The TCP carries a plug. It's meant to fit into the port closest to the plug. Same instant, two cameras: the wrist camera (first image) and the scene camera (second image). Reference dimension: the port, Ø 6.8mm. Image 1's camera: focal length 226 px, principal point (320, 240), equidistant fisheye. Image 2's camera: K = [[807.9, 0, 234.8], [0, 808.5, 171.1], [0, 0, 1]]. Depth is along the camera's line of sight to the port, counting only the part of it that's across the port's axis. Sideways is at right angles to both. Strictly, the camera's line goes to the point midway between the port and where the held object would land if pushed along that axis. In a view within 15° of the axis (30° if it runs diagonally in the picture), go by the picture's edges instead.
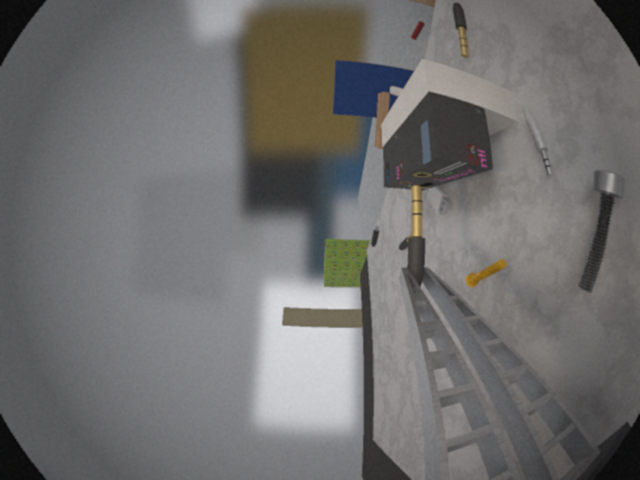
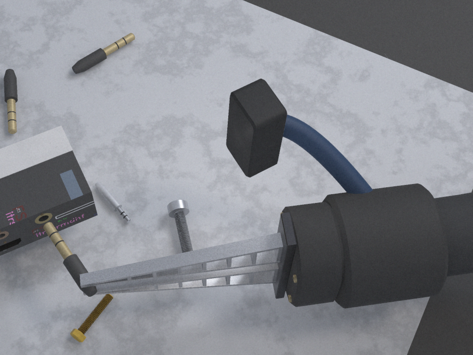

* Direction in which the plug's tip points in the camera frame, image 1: [0.06, -0.99, 0.08]
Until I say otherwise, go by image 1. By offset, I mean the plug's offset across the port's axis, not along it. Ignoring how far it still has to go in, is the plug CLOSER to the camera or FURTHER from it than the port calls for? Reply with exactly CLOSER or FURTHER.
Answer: CLOSER
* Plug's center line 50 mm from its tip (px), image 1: (415, 274)
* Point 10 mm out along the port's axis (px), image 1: (422, 191)
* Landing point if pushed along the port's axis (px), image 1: (416, 174)
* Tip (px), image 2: (46, 224)
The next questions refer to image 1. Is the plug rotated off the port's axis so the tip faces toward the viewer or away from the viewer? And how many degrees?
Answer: Away, 8.8°
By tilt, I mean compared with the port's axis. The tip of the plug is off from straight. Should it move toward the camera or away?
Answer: toward
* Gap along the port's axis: 7.3 mm
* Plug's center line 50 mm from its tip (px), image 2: (86, 283)
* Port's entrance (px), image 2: (43, 218)
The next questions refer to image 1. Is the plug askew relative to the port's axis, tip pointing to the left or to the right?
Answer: Left
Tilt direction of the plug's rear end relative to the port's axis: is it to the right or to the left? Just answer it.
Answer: Right
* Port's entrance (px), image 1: (422, 174)
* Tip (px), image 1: (416, 186)
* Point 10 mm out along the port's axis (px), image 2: (48, 230)
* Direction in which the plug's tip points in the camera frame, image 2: [-0.58, -0.70, 0.41]
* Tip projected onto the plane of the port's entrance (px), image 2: (43, 215)
